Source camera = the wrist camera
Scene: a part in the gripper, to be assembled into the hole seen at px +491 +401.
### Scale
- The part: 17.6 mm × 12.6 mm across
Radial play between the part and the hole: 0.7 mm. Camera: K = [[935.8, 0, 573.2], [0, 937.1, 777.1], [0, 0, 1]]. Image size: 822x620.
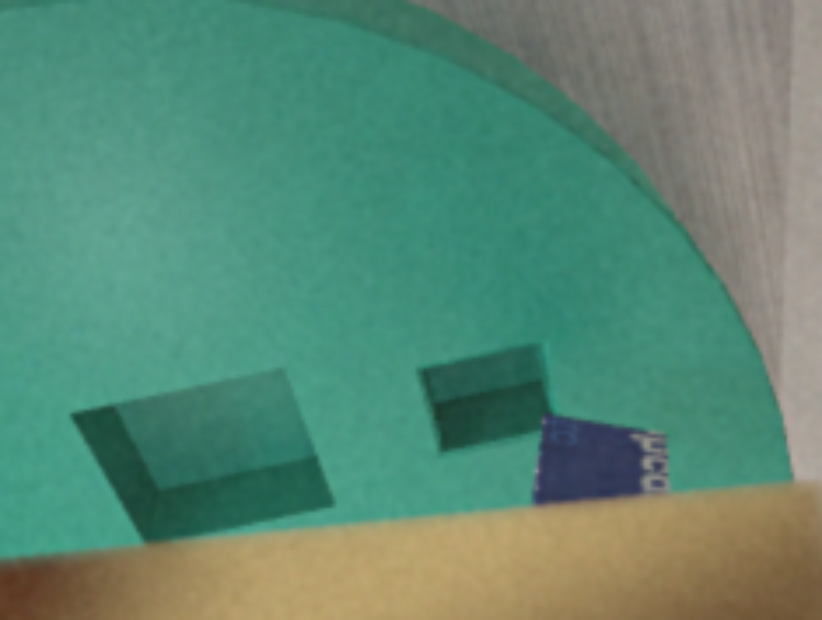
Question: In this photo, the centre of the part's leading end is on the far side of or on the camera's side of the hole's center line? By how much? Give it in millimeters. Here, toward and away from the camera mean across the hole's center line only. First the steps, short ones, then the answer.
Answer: Tip at (597, 460), hole at (491, 401)
Gap along the axis ≈ 18.4 mm
Pushed straight in, it lands at (576, 401)
Its miss has a component of 26.0 px away from the camera
Scale that way ≈ 6.02 px/mm
Offset = 26.0 / 6.02 = 4.3 mm
Final answer: 4.3 mm to the far side

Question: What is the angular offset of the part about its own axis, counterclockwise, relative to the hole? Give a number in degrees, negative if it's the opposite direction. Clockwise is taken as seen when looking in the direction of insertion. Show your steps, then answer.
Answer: Across its tip, its midline runs from (541, 451) to (652, 469)
Matched to the hole, that would run from (542, 466) to (654, 454)
So it's rolled about 17° clockwise
Final answer: -17

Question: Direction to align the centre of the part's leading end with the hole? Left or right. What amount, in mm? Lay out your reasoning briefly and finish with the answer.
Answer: Tip at (597, 460), hole at (491, 401)
Gap along the axis ≈ 18.4 mm
Pushed straight in, it lands at (576, 401)
Its miss has a component of 81.1 px right
Scale that way ≈ 6.32 px/mm
Offset = 81.1 / 6.32 = 12.8 mm
Final answer: 12.8 mm left

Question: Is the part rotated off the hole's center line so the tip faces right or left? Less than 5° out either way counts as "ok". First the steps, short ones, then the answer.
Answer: Tip at (597, 460)
10 mm back along its center line: (596, 500)
If it were straight, that would be at (610, 497)
The difference has a component of 14.8 px left
At about 7.17 px/mm, that's 14.8 / 7.17 = 2.1 mm
Its back end leans asin(2.1 / 10) = 12° that way, so its tip points right
Final answer: Right
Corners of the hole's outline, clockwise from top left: (421, 371), (543, 344), (557, 429), (443, 454)
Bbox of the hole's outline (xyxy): [421, 344, 557, 454]
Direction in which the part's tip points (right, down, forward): [0.03, -0.77, 0.63]
